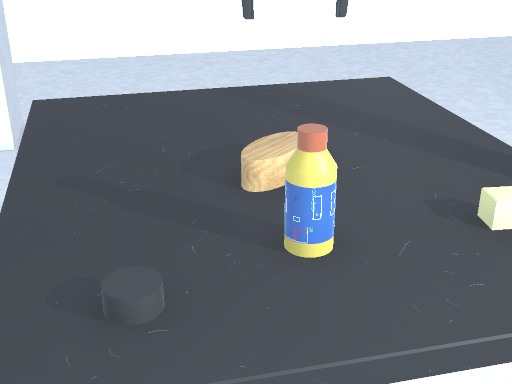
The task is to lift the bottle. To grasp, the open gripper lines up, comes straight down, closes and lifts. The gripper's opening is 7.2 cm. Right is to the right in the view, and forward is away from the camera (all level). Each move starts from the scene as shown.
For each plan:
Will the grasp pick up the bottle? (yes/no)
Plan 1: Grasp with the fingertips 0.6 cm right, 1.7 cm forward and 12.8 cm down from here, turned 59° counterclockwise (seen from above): no
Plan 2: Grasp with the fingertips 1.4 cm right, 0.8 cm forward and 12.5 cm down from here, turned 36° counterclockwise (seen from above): no
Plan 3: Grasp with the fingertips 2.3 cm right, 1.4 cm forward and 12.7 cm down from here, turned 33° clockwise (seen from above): no
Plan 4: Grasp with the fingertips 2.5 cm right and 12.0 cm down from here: yes
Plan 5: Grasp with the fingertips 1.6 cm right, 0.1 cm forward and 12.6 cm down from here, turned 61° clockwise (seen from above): yes
